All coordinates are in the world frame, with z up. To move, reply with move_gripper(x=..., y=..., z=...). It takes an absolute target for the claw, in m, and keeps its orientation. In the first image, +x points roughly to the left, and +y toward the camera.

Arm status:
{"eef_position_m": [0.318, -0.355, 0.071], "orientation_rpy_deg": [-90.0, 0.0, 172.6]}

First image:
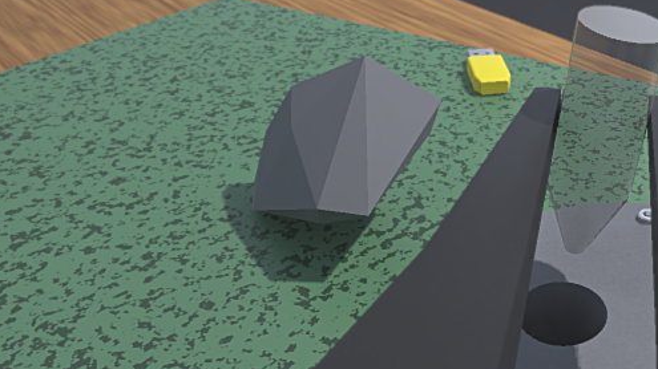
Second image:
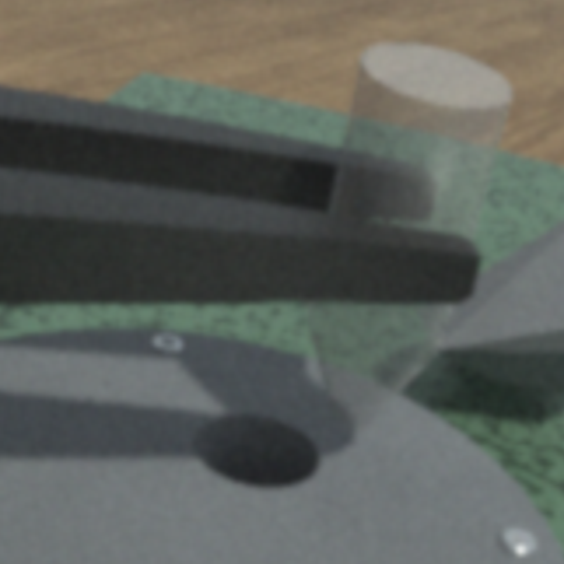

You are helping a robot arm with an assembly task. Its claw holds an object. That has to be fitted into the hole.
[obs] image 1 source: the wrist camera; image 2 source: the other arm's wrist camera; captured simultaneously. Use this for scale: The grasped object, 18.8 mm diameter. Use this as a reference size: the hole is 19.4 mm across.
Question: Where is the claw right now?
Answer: [0.318, -0.355, 0.071]
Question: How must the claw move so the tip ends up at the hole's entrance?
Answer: move_gripper(x=0.321, y=-0.343, z=0.064)
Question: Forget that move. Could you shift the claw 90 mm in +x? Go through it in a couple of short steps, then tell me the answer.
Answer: Now at [0.318, -0.355, 0.071]
Move by [0.090, 0.000, 0.000]
x: 0.318 + 0.090 = 0.408
y: -0.355 + 0.000 = -0.355
z: 0.071 + 0.000 = 0.071
Final answer: move_gripper(x=0.408, y=-0.355, z=0.071)
